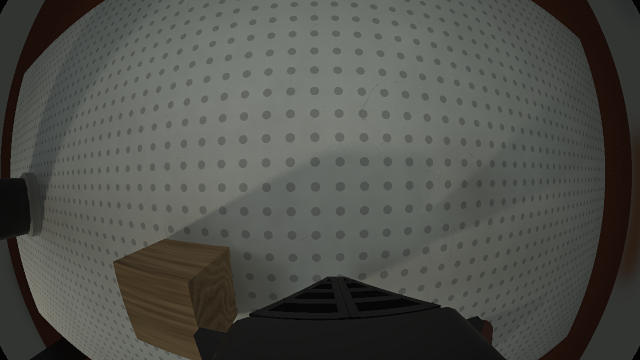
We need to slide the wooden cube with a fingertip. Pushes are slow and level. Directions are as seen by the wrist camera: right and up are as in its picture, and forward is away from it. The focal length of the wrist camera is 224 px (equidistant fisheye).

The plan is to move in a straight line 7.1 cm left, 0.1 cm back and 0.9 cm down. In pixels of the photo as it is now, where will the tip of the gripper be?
(208, 294)

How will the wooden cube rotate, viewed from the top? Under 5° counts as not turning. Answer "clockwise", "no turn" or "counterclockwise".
no turn
